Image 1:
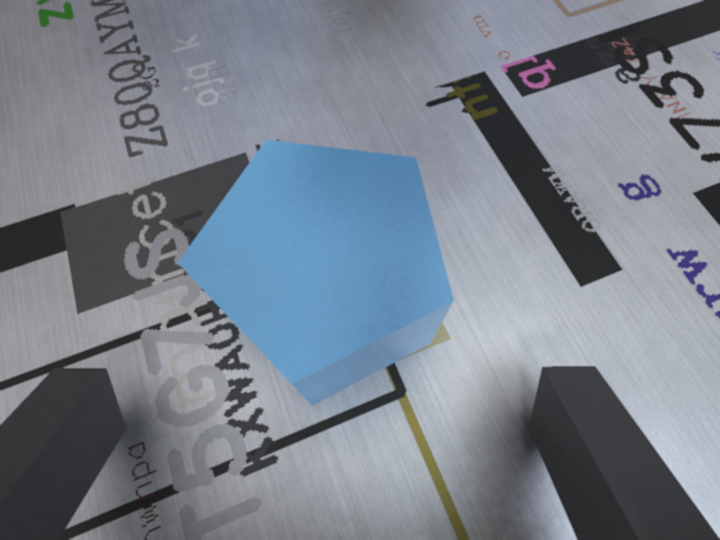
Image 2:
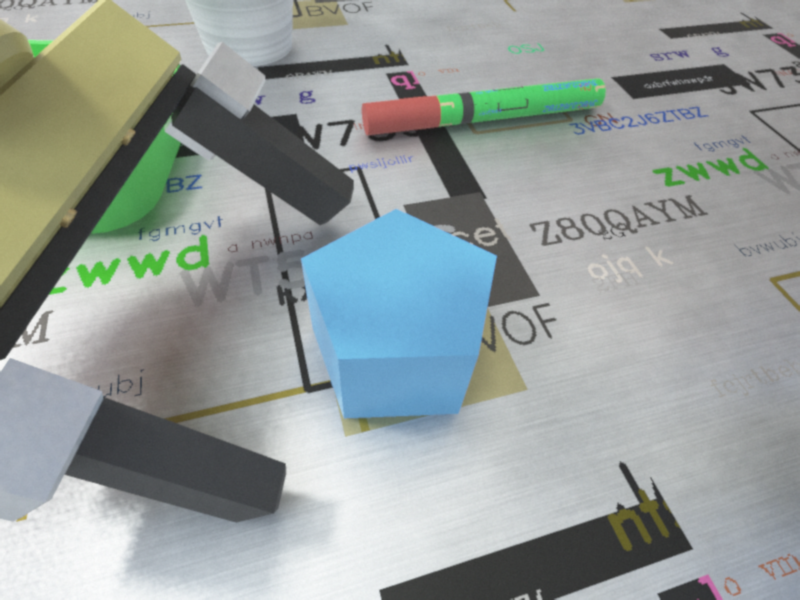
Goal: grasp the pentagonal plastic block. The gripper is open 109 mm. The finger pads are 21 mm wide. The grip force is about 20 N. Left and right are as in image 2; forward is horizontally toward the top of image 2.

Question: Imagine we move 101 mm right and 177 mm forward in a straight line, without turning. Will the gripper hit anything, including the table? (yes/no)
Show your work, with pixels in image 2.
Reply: Path of the gripper's tip: [311, 320] to [518, 77]
Height above the table: 12 mm to 12 mm
After 28 mm, a finger hits the pentagonal plastic block at [341, 385].
Answer: yes
